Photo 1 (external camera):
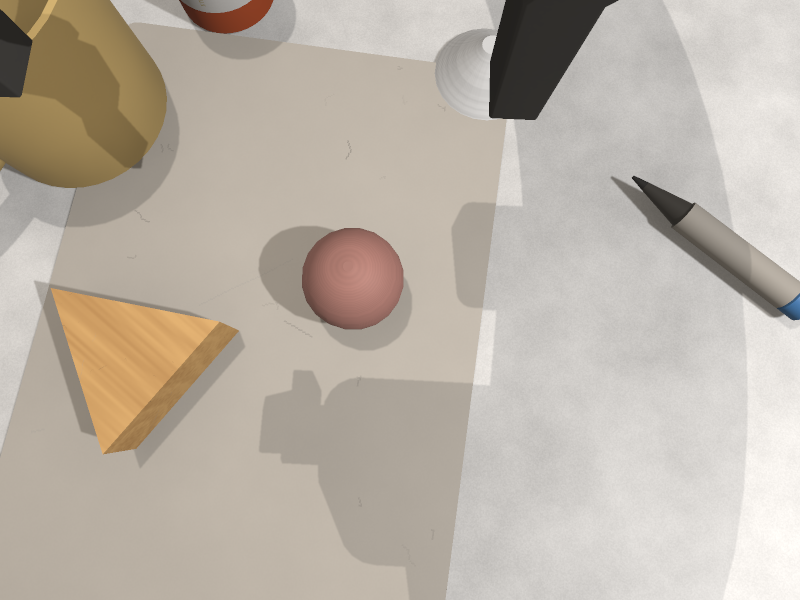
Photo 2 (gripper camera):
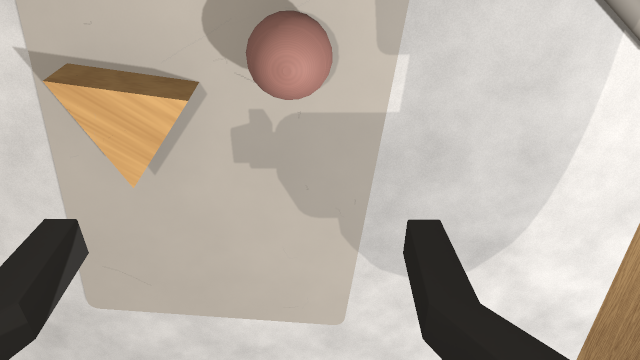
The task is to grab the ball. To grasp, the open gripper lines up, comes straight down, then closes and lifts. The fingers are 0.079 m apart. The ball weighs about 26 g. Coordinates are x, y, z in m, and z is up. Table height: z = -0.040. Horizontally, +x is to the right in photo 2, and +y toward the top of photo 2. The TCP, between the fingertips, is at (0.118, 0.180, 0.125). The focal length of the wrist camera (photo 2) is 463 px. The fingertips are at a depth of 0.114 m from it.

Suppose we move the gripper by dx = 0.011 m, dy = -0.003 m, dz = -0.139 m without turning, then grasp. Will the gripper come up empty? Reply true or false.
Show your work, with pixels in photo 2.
Open fingertips: (225, 61) and (383, 62)
Their height above the table: 0.027 m
Way in: clear.
The fingers overlap it by 0.017 m from their tips.
Width at the pads: 0.041 m
Once gripped, the pads press on it about 10° from head-on.
Weight: about 26 g
Center of mass: (289, 56), 0.001 m horizontally from the middle of where it's gripped
The pads can hold that.
Answer: false

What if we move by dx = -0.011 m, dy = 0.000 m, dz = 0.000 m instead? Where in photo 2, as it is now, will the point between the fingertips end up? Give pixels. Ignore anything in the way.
(199, 237)

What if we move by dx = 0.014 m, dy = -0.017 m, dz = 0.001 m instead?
(303, 288)

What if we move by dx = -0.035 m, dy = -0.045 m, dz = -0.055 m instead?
(185, 234)

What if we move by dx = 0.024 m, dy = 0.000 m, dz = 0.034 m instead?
(348, 356)

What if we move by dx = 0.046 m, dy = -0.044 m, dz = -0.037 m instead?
(393, 264)

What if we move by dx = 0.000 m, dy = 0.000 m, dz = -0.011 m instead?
(249, 211)

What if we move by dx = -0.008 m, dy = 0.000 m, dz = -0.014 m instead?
(221, 205)

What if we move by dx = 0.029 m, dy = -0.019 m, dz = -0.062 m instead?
(347, 169)
